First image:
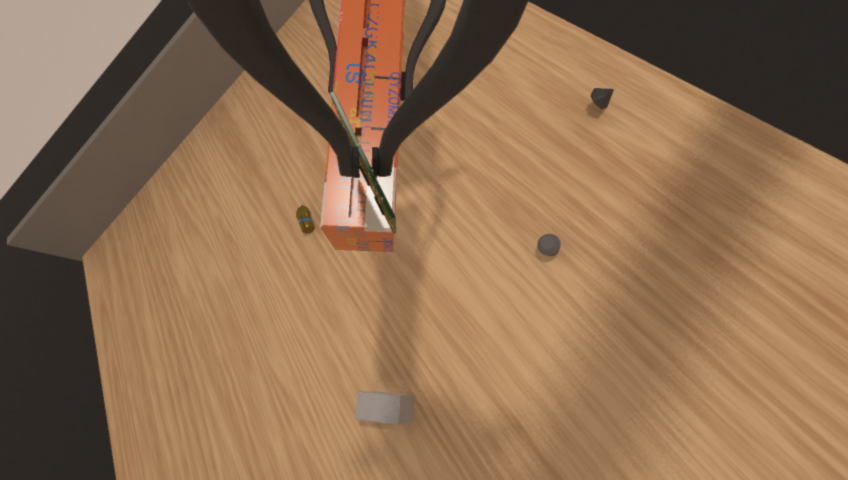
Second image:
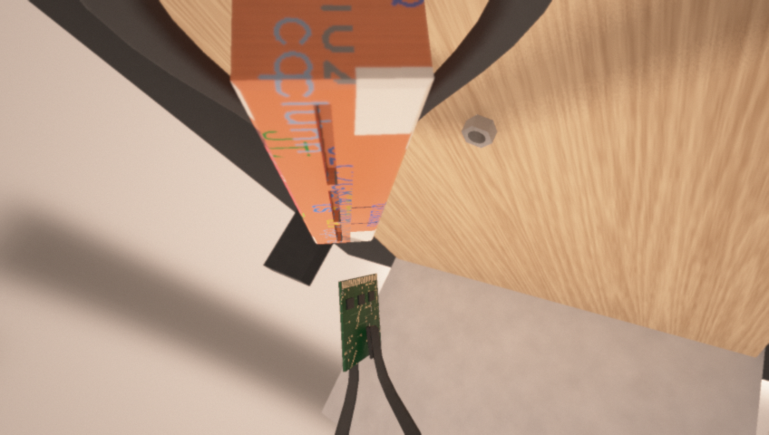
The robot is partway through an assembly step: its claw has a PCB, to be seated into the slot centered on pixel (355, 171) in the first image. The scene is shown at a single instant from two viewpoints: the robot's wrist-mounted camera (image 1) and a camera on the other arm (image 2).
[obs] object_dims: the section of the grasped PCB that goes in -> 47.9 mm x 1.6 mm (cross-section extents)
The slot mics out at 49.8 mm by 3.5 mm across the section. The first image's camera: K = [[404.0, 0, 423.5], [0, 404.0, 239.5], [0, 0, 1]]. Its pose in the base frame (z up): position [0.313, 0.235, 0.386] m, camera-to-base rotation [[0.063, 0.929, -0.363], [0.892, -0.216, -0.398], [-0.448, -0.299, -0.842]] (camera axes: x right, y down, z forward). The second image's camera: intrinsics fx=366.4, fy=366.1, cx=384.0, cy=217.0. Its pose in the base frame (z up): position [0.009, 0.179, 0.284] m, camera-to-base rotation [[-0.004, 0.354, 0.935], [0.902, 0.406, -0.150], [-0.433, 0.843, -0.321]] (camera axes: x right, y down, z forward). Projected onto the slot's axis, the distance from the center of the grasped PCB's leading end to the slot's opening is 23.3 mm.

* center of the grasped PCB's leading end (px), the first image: (371, 185)
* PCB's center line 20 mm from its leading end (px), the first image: (368, 174)
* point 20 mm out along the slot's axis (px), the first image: (351, 154)
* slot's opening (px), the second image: (338, 234)
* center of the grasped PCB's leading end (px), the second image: (359, 276)
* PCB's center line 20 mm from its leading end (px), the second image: (361, 311)
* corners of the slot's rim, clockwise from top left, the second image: (333, 224), (341, 224), (342, 241), (336, 241)
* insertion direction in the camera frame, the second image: [-0.08, -0.97, 0.22]
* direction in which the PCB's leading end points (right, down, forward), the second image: [-0.06, -0.99, 0.08]
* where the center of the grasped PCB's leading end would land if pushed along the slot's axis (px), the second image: (357, 238)
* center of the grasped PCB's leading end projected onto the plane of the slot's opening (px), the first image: (374, 202)
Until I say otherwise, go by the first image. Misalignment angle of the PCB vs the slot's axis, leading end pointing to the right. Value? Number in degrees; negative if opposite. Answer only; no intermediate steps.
+2
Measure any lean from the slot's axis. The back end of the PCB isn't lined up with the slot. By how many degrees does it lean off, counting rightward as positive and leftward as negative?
-2°
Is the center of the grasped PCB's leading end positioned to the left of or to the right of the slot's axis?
right
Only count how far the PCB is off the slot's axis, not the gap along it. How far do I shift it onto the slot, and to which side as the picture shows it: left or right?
6 mm to the left
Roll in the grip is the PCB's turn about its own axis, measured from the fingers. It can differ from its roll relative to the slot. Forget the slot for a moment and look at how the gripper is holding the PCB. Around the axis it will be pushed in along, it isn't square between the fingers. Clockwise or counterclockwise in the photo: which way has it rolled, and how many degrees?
counterclockwise, 25 degrees
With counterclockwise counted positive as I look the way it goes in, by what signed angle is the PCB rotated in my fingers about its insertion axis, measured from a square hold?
25°
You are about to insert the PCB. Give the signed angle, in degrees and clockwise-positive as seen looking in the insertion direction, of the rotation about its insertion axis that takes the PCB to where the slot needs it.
+29°
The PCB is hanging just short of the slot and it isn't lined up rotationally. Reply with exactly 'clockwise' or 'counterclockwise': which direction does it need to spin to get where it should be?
clockwise
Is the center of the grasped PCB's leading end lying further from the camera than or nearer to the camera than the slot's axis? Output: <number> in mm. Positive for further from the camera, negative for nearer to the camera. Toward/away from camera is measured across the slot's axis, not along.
-19
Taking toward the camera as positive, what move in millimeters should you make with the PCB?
-19 mm
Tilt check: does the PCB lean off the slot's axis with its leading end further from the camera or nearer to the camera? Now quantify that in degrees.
8° further
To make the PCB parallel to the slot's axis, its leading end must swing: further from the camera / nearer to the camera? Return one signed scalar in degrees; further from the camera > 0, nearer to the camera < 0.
-8
